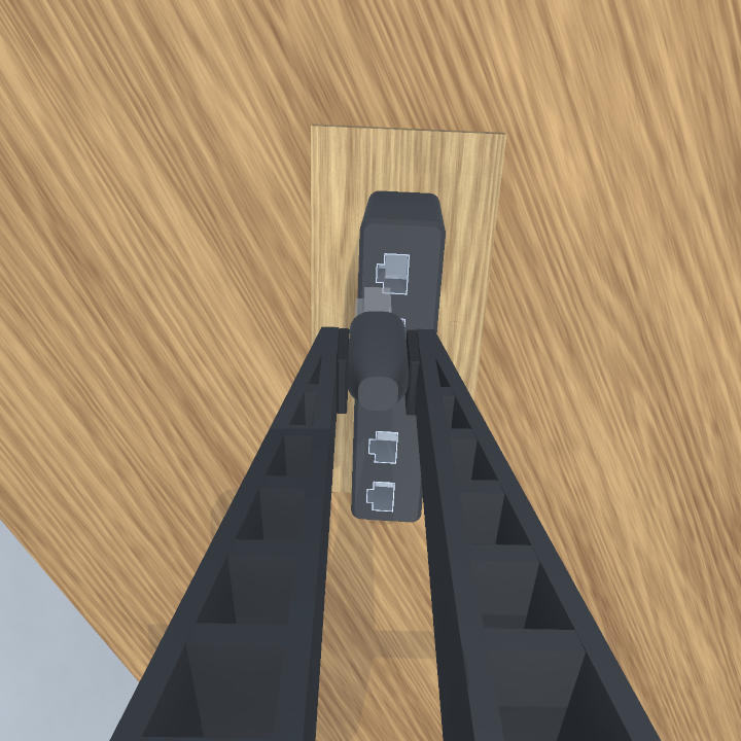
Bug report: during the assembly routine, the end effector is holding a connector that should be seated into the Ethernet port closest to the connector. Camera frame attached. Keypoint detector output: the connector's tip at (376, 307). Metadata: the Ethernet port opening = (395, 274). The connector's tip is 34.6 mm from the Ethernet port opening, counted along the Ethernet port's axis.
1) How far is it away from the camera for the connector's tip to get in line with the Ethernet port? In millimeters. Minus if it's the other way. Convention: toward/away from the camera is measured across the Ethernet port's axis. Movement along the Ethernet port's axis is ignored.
+1
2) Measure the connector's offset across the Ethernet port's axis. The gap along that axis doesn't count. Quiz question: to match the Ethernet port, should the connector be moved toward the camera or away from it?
Away from it
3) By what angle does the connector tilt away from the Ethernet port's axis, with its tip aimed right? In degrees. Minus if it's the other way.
-4
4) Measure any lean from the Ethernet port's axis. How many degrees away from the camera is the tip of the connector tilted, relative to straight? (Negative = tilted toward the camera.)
-7°
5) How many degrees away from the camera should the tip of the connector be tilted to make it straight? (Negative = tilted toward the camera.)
7°
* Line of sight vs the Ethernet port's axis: 17 degrees
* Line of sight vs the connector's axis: 27 degrees
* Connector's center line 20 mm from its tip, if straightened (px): (372, 335)
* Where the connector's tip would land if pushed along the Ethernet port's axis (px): (381, 269)
